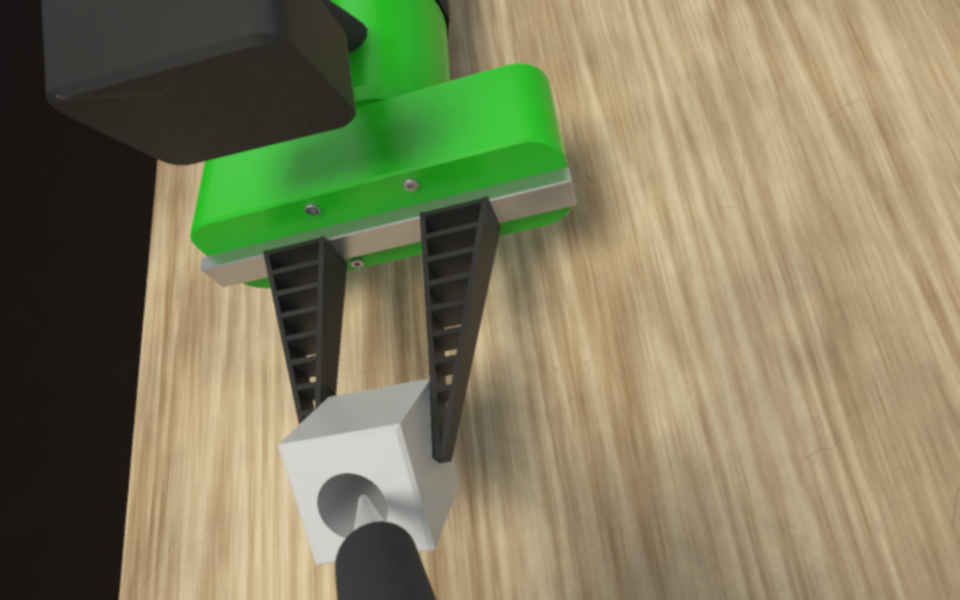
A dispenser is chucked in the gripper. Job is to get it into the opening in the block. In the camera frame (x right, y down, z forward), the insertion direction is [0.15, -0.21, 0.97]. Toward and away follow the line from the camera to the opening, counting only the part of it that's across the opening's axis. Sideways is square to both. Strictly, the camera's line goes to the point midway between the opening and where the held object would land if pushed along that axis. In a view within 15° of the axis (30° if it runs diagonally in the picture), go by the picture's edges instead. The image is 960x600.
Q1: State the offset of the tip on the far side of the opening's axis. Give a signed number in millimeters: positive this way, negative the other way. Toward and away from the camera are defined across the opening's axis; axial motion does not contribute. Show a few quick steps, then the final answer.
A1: Tip at (363, 499), opening at (352, 507)
Gap along the axis ≈ 2.2 mm
Pushed straight in, it lands at (366, 494)
Its miss has a component of 18.6 px closer to the camera
Scale that way ≈ 3.56 px/mm
Offset = 18.6 / 3.56 = 5.2 mm
Final answer: -5.2

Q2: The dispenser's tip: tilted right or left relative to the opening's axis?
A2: Left

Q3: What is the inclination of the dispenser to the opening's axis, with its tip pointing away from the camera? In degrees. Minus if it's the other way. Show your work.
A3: Tip at (363, 499)
30 mm back along its center line: (375, 554)
If it were straight, that would be at (310, 581)
The difference has a component of 47.0 px closer to the camera
At about 4.39 px/mm, that's 47.0 / 4.39 = 10.7 mm
Its back end leans asin(10.7 / 30) = 21° that way, so its tip points farther from the camera
Final answer: +21
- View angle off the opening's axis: 37°
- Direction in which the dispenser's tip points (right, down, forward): [-0.26, -0.04, 0.96]
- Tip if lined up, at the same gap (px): (348, 512)
